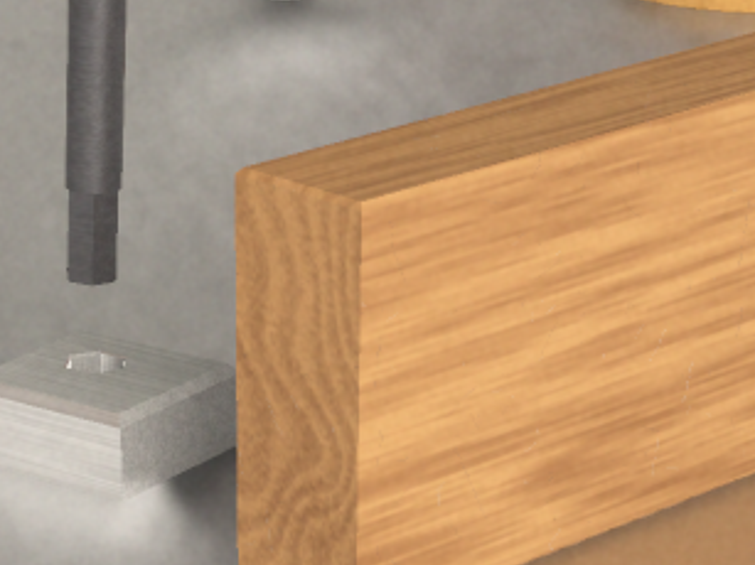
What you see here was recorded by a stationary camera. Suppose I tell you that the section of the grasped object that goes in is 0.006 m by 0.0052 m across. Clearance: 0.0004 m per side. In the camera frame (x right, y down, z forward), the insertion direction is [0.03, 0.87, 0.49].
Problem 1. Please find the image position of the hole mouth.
[95, 361]

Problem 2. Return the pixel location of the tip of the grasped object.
[91, 278]

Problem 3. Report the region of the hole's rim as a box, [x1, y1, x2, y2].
[66, 351, 124, 372]

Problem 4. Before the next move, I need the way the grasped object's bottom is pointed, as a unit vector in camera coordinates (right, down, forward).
[-0.03, 0.87, 0.49]

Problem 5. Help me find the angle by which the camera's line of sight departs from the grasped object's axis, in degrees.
72.4 degrees

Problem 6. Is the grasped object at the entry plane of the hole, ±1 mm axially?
No

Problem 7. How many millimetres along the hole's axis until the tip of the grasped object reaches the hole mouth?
9.3 mm

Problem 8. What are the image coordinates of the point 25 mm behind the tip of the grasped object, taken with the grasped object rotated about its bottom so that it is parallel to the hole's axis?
[83, 42]

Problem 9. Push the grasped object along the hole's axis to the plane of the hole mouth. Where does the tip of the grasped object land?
[94, 361]

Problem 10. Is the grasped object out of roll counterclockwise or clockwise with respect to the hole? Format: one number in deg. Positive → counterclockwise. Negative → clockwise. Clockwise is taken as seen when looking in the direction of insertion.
10.6

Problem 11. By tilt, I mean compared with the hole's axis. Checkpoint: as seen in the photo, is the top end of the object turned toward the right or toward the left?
right
